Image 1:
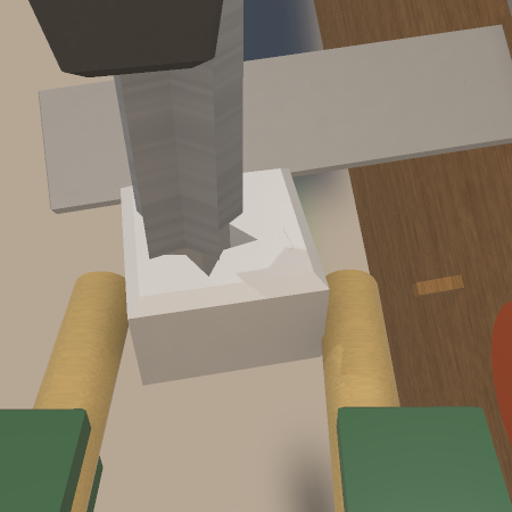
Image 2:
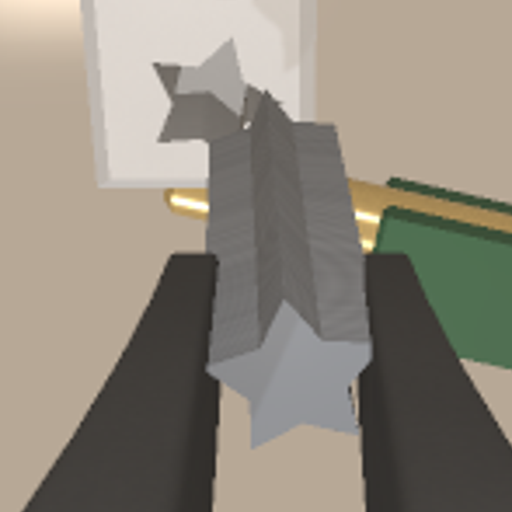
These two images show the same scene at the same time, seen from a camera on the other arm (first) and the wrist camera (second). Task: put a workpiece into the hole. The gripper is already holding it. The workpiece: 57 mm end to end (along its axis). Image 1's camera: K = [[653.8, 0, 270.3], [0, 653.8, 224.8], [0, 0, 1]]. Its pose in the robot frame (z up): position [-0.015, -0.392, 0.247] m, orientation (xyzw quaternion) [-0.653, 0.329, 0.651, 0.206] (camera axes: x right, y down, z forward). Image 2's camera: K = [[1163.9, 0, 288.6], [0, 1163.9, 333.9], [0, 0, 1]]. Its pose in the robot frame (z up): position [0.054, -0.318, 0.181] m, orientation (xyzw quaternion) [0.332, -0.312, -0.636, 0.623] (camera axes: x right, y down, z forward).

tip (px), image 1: [188, 224]
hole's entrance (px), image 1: [201, 234]
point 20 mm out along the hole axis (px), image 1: [194, 146]
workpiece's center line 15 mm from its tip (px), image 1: [182, 152]
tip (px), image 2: [274, 151]
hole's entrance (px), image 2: [211, 103]
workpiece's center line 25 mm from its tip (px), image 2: [282, 232]
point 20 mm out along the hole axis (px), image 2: [203, 158]
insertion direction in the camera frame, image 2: [0.00, -0.52, 0.85]
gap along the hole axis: 11.8 mm
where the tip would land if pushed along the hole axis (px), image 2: [275, 120]
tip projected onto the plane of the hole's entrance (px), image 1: [193, 273]

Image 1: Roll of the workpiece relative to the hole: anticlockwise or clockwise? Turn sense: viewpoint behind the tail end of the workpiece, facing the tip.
anticlockwise

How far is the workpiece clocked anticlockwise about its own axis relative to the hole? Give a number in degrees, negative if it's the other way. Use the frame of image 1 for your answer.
25

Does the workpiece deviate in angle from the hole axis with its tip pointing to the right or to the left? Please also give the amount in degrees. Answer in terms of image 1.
1° left

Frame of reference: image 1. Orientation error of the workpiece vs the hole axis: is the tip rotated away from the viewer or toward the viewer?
away

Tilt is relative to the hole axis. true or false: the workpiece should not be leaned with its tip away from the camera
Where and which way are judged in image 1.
true

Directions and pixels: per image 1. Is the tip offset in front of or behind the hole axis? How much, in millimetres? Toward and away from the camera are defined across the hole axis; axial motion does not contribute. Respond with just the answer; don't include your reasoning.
9.2 mm in front

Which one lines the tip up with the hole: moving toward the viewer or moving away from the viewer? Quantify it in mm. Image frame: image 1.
9.2 mm away

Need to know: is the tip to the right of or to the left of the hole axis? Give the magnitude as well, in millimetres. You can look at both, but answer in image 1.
2.0 mm left

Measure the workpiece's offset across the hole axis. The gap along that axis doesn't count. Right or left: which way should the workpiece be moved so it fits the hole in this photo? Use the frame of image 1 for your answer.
right
